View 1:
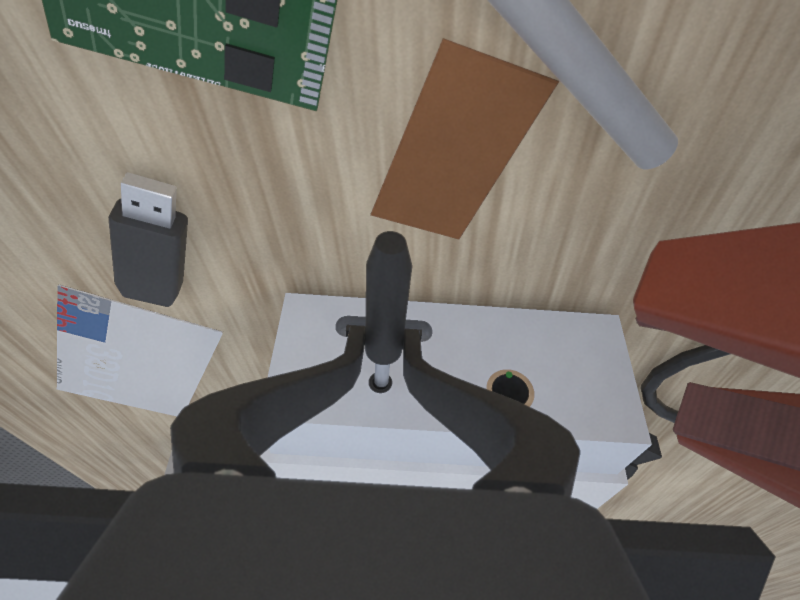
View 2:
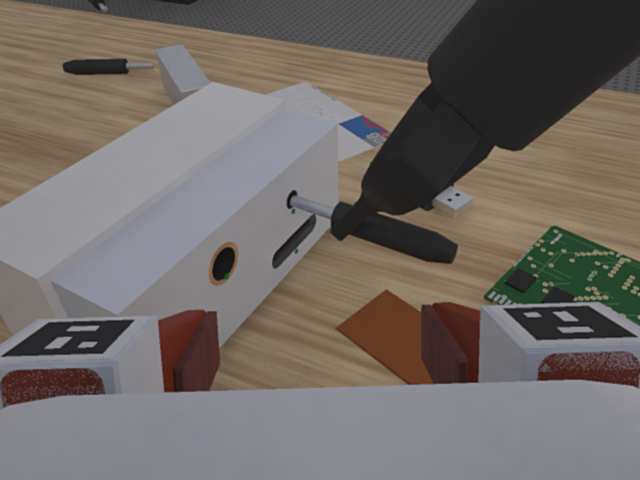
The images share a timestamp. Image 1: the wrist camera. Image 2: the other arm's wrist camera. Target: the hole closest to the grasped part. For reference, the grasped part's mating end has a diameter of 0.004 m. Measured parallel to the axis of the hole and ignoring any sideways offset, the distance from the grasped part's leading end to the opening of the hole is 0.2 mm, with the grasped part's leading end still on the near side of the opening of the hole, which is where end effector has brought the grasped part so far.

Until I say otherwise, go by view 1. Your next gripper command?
It's lined up and straight, so guide it straight in.
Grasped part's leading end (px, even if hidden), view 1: (381, 381)
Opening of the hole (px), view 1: (380, 382)
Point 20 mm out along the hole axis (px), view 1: (382, 345)
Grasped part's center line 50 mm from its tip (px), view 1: (389, 268)
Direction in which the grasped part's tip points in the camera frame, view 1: [-0.06, 0.60, 0.80]
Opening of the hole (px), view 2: (291, 199)
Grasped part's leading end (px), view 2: (291, 200)
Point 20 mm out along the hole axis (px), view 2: (342, 216)
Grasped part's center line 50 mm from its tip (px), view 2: (428, 245)
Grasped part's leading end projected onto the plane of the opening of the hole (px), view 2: (291, 200)
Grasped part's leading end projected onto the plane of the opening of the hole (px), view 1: (381, 382)

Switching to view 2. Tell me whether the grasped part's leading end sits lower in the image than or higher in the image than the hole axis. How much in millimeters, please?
Lower, 0.3 mm
